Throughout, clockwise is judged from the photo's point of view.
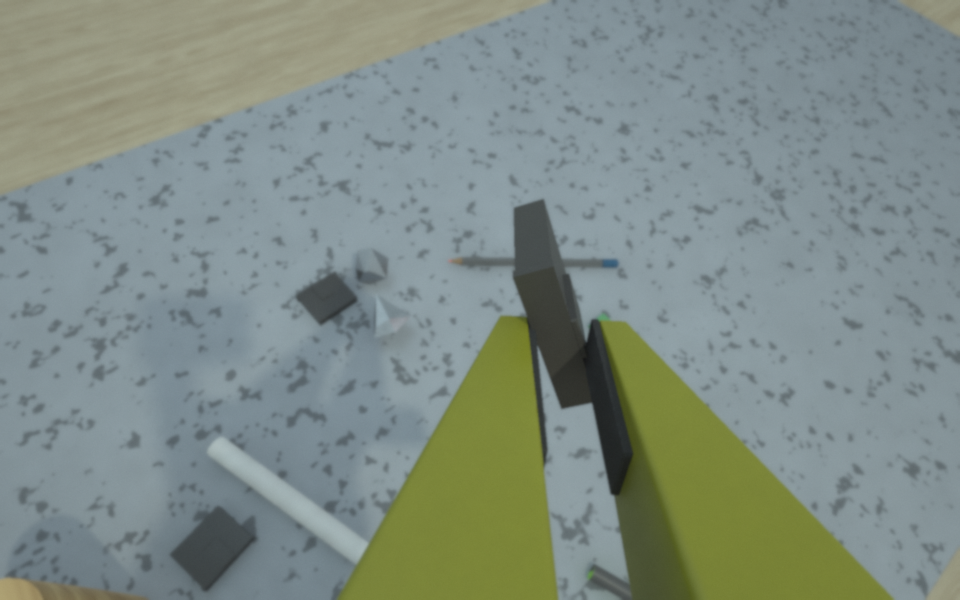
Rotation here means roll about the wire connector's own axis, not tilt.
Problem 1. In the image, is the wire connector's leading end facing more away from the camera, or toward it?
Away
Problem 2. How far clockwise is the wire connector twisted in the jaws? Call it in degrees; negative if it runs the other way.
-21.9
